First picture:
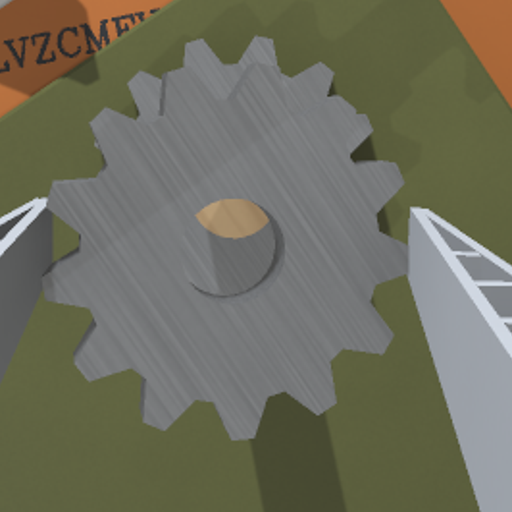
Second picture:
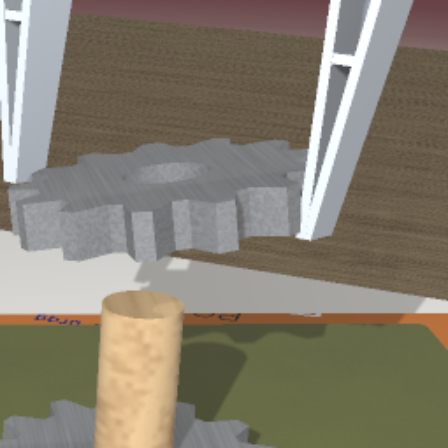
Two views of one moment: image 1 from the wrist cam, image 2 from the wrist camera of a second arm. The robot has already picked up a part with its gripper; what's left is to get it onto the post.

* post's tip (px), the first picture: (233, 194)
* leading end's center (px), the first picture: (225, 245)
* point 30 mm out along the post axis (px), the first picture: (230, 212)
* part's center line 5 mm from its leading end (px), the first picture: (230, 249)
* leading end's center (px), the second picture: (169, 218)
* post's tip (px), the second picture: (142, 304)
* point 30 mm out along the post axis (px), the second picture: (154, 130)
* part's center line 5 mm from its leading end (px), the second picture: (167, 189)
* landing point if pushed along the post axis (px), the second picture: (164, 294)
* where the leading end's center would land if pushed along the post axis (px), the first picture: (227, 234)
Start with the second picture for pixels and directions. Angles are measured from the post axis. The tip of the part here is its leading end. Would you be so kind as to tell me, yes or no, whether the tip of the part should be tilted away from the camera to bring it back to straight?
Yes
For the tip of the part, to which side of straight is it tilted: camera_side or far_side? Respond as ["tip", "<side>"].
["tip", "camera_side"]
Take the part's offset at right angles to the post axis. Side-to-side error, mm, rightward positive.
3.5 mm
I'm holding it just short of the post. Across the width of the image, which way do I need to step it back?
To the left.
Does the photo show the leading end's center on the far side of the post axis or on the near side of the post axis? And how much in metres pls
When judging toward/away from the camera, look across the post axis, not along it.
far side, 0.0054 m
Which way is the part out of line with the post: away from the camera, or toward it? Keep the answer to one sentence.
It is out of line away from the camera.
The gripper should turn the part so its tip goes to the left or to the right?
So the tip goes to the left.
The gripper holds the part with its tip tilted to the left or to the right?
The tip is tilted to the right.
